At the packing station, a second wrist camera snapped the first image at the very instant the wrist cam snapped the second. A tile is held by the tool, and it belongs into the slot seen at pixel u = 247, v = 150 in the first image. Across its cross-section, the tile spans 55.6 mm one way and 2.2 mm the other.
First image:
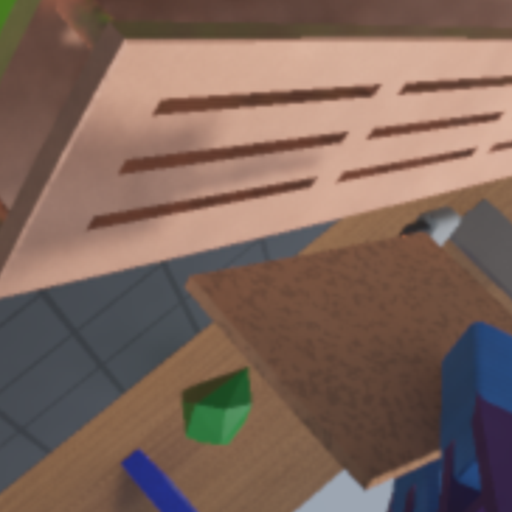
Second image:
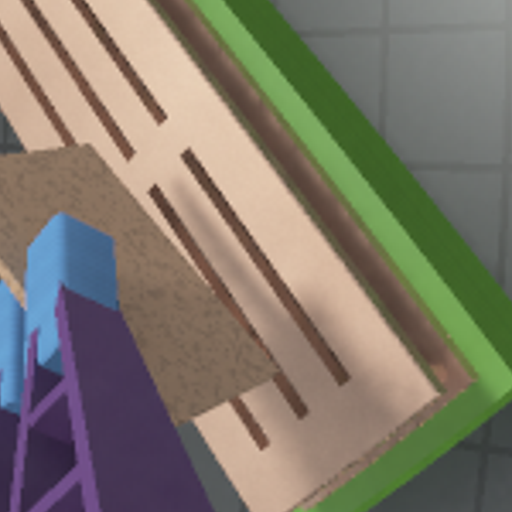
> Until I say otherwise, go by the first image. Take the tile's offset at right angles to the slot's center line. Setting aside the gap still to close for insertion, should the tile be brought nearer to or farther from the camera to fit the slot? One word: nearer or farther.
nearer
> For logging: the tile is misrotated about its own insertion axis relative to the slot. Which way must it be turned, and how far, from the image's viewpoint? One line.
clockwise 3.0 degrees
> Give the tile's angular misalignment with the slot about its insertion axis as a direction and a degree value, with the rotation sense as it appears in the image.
anticlockwise 3.0 deg
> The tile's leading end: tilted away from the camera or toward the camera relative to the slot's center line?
away
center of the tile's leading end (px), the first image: (317, 255)
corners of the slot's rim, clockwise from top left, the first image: (125, 159), (349, 131), (341, 143), (116, 175)
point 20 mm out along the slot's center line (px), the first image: (330, 238)
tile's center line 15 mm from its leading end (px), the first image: (378, 319)
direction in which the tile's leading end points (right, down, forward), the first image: [-0.68, -0.59, 0.44]
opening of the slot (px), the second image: (225, 297)
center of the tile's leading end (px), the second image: (178, 256)
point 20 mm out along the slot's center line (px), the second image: (161, 306)
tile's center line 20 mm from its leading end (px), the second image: (106, 277)
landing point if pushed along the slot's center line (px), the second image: (234, 252)
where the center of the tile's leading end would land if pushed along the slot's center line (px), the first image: (246, 180)
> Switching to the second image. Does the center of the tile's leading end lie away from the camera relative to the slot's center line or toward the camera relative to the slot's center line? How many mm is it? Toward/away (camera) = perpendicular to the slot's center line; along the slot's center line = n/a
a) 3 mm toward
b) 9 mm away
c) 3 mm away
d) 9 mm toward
a
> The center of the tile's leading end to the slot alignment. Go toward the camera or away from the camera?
away
